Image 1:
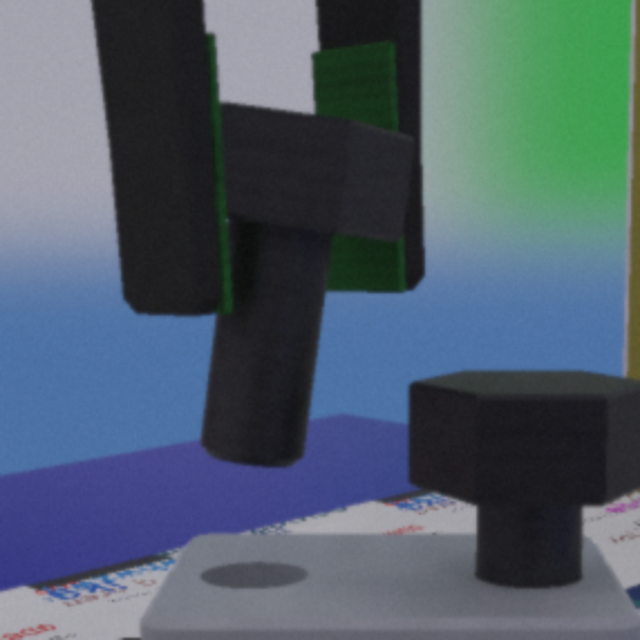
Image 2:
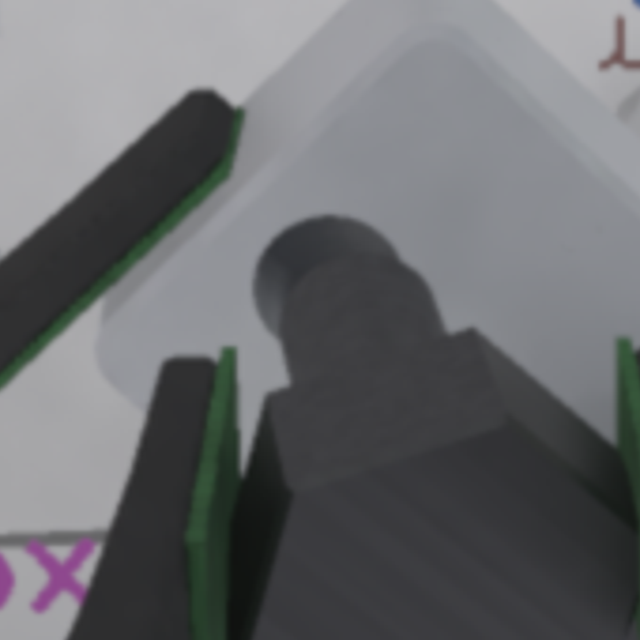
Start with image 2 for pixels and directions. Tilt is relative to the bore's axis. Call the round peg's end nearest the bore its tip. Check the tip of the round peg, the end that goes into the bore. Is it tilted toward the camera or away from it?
Toward the camera

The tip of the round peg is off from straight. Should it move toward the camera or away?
away

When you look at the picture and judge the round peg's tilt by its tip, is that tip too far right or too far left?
The tip is too far left.

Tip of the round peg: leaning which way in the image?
Left

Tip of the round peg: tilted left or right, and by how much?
Left by 6.7°

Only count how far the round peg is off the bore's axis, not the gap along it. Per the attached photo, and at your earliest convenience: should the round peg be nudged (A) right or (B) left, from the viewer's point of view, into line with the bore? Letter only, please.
B

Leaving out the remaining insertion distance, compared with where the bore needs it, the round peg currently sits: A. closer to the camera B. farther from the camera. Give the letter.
A

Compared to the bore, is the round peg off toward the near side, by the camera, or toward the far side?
Toward the near side, 2.5 mm.
